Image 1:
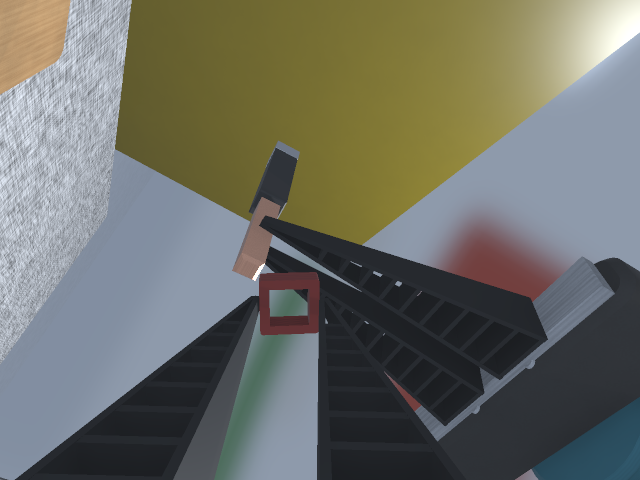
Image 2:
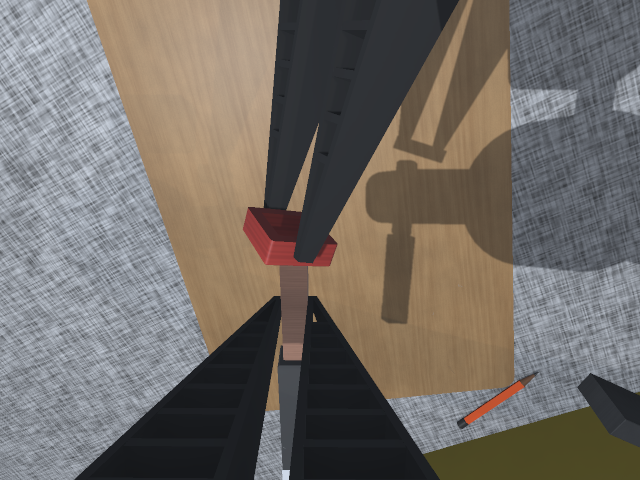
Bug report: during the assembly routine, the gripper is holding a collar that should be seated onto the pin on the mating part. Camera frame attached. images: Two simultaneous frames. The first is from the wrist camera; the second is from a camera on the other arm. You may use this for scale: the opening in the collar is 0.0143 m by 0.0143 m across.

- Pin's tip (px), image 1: (247, 269)
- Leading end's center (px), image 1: (288, 298)
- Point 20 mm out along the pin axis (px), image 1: (236, 303)
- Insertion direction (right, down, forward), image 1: [0.05, -0.54, 0.84]
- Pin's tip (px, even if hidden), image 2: (293, 238)
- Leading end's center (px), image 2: (285, 247)
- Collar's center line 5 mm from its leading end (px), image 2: (289, 233)
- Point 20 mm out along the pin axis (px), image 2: (291, 181)
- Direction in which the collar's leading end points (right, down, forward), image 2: [-0.29, 0.87, 0.41]
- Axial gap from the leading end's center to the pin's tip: 4.7 mm
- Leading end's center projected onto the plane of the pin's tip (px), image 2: (285, 261)
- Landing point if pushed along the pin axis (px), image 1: (290, 291)
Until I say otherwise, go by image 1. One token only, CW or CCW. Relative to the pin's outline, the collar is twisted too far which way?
CCW
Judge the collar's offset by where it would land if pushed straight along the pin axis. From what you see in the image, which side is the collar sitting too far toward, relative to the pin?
The right
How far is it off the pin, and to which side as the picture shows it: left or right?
17.4 mm to the right
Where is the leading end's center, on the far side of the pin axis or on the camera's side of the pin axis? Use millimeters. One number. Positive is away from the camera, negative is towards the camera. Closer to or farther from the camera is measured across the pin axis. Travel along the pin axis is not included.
5.6
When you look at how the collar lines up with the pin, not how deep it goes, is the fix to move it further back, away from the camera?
No
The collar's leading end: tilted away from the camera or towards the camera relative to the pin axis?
Away
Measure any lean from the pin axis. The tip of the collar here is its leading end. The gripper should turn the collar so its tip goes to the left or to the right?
So the tip goes to the right.
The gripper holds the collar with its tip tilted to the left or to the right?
The tip is tilted to the left.
